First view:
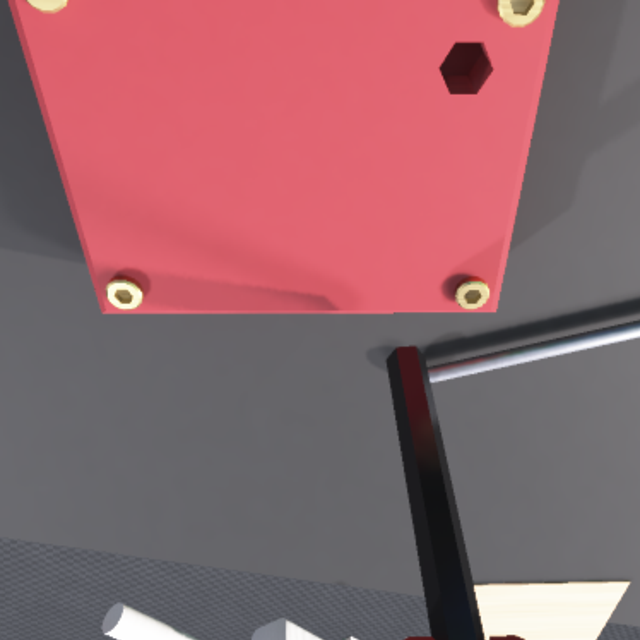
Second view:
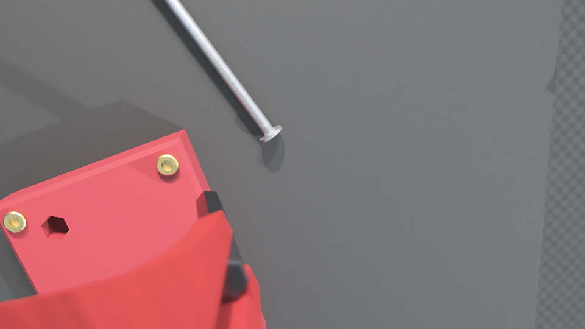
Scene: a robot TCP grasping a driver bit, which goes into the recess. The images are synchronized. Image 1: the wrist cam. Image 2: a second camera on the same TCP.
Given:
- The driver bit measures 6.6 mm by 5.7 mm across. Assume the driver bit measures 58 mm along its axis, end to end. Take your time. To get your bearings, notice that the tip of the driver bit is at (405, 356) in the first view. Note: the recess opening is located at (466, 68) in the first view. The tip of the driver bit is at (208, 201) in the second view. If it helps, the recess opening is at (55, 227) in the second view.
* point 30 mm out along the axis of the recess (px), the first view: (513, 164)
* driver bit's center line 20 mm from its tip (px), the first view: (423, 455)
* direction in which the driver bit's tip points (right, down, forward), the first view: [-0.11, -0.78, 0.61]
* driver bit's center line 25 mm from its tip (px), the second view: (214, 225)
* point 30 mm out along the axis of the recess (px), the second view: (5, 277)
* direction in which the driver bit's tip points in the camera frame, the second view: [-0.21, -0.13, 0.97]
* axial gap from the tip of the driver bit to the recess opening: 8.2 mm
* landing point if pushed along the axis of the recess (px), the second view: (210, 192)
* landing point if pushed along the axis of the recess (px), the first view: (400, 327)
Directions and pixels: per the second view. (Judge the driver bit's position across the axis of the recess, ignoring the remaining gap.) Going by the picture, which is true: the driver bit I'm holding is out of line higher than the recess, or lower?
higher
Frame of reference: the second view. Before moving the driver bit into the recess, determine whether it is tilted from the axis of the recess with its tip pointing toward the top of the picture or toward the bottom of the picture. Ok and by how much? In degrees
6 deg down
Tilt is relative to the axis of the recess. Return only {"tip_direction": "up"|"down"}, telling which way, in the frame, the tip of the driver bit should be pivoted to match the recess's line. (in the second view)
{"tip_direction": "up"}
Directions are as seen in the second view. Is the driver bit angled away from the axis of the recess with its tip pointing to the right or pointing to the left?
left
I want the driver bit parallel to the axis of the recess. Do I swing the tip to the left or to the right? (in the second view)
right
